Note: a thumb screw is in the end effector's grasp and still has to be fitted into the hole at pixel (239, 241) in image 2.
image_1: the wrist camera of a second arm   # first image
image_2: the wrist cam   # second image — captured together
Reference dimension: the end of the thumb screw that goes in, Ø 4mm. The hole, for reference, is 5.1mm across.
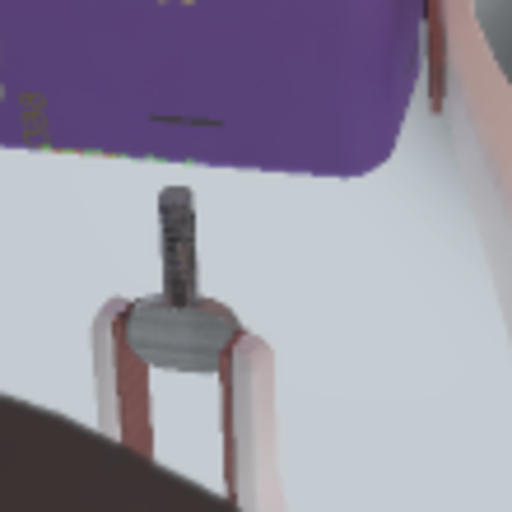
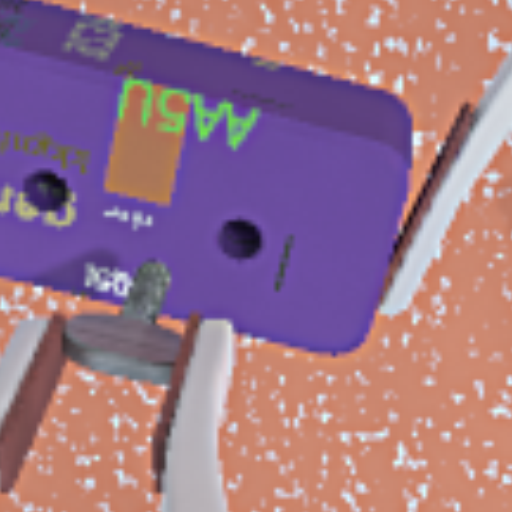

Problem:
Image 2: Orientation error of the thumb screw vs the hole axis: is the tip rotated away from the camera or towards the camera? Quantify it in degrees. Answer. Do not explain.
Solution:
0°

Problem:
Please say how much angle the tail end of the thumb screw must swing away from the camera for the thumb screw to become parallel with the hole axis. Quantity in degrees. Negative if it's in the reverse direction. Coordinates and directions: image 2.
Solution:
0
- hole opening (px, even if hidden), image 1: (242, 97)
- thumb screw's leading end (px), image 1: (175, 193)
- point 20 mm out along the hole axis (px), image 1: (248, 257)
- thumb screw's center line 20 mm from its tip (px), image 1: (184, 343)
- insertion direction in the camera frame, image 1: [0.00, -0.89, -0.46]
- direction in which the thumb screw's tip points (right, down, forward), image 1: [0.00, -0.89, -0.46]
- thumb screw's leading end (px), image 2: (153, 275)
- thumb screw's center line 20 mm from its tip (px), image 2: (125, 352)
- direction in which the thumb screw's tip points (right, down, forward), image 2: [0.00, -0.47, 0.88]
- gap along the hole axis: 13 mm
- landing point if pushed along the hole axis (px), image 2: (169, 232)
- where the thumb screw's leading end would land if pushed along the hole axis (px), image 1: (169, 86)
